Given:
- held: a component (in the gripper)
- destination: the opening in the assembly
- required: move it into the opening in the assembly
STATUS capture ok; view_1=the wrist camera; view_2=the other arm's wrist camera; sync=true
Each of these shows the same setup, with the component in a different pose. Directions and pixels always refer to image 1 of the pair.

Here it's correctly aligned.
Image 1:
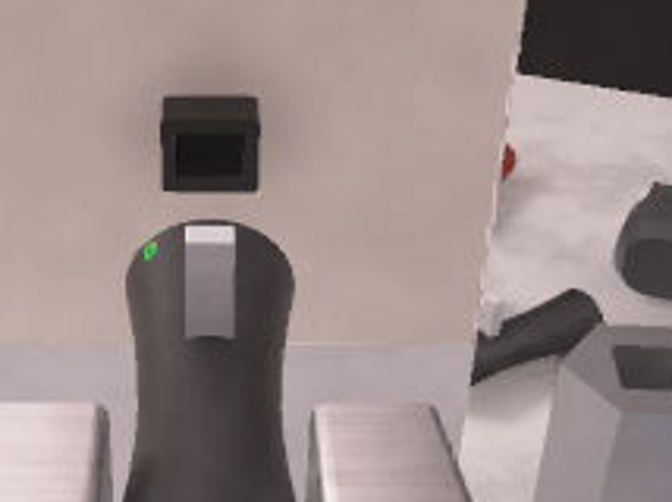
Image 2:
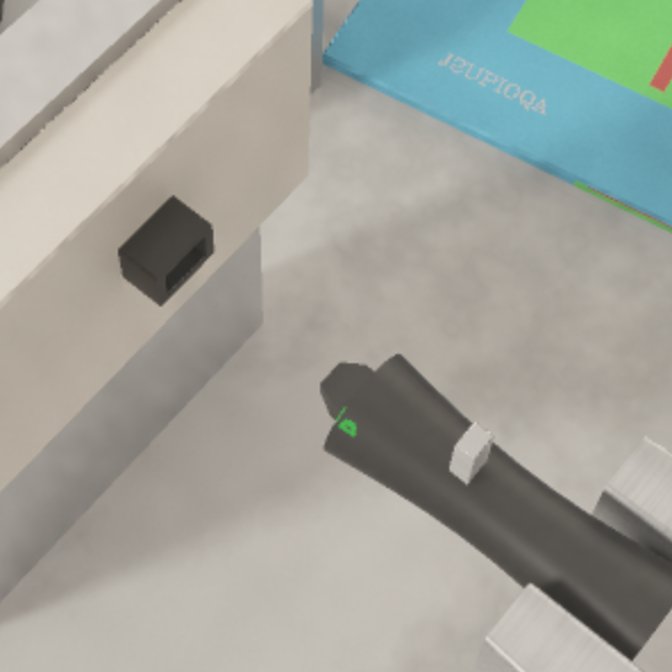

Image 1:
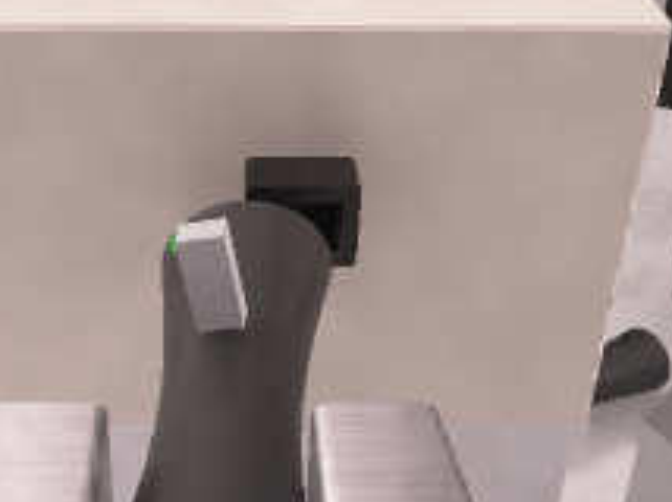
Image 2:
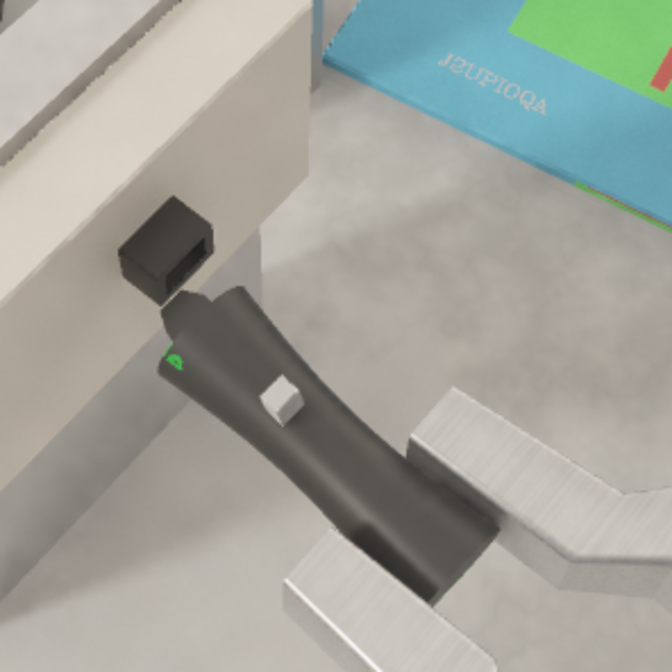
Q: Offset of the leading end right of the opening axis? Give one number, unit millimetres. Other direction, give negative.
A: -4.5
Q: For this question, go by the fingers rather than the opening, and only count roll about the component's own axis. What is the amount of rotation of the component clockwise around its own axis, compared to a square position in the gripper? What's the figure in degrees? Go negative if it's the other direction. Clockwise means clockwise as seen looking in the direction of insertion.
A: -12

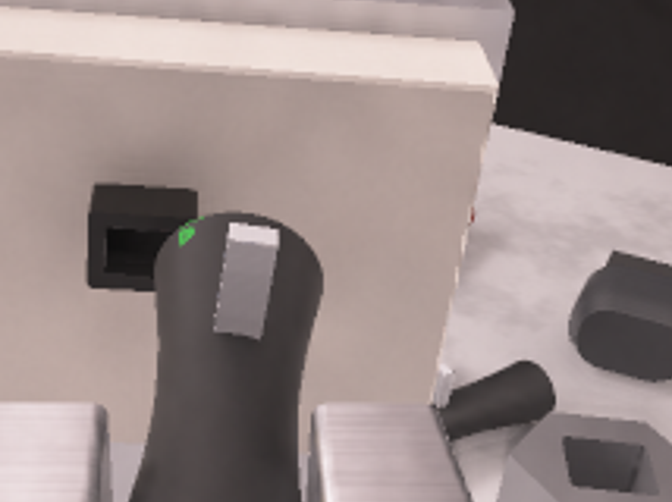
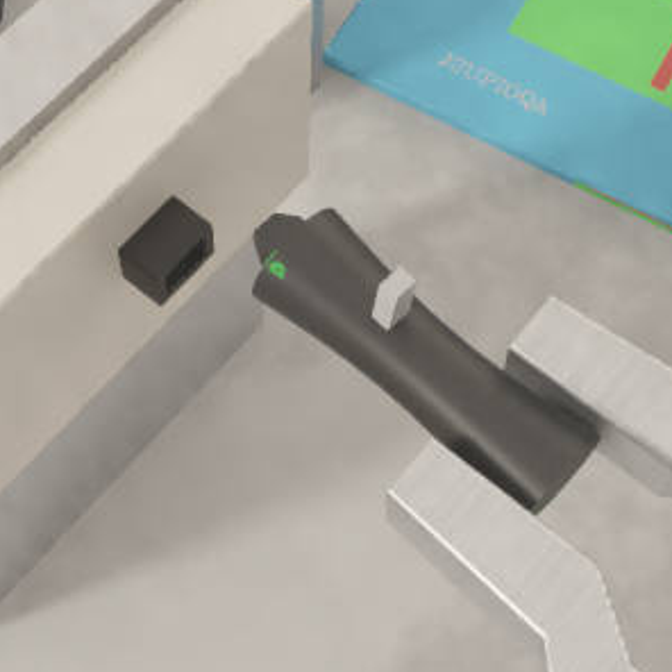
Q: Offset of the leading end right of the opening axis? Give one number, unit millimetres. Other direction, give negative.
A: +8.6
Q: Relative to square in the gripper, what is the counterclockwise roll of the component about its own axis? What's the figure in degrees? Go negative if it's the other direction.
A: -7
